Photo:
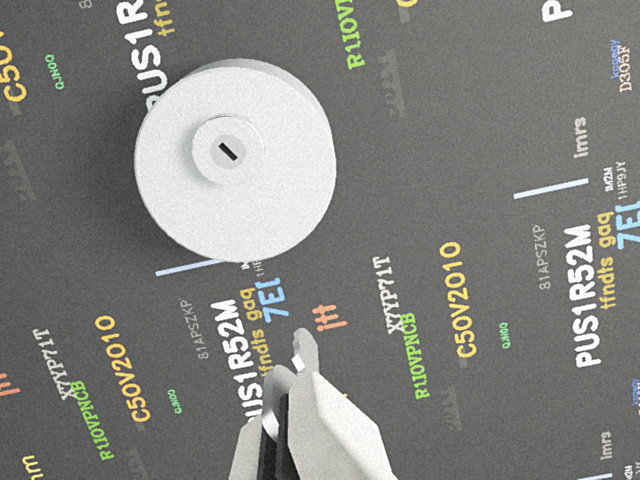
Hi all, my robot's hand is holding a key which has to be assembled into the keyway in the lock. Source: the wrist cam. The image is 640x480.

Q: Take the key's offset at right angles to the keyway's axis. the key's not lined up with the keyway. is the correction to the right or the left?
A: to the left

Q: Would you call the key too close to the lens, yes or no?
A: No

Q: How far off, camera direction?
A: 25 mm too far from the camera.
